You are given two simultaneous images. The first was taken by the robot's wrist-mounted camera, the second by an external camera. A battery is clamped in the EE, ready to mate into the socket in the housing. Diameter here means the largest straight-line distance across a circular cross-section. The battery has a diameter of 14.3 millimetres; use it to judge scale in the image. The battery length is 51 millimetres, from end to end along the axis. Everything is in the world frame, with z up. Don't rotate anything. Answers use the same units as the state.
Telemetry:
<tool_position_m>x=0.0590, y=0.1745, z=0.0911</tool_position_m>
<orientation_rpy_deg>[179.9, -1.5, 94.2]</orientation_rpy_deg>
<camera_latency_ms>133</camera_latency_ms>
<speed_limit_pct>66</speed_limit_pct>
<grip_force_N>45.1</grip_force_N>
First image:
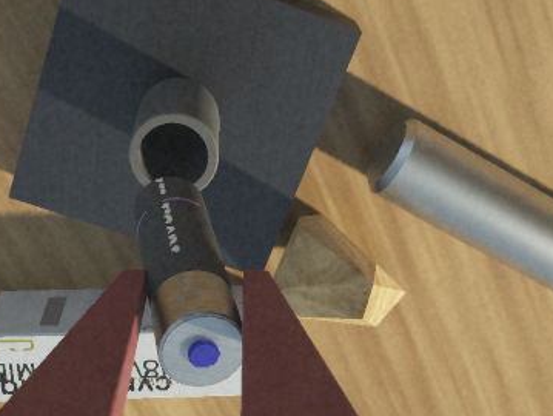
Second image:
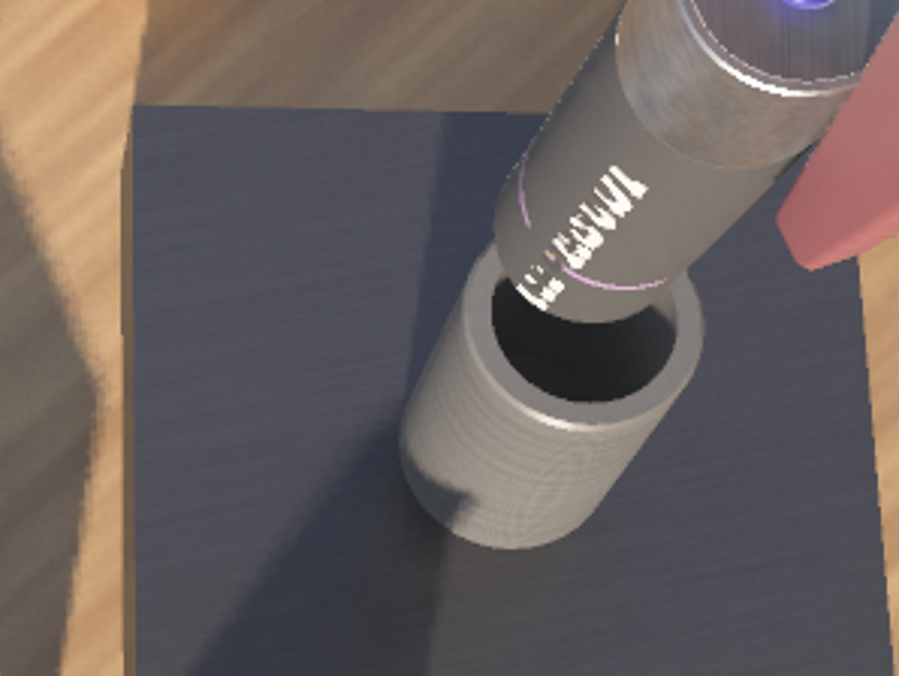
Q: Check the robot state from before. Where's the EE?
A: x=0.0590, y=0.1745, z=0.0911

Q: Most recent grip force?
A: 45.1 N
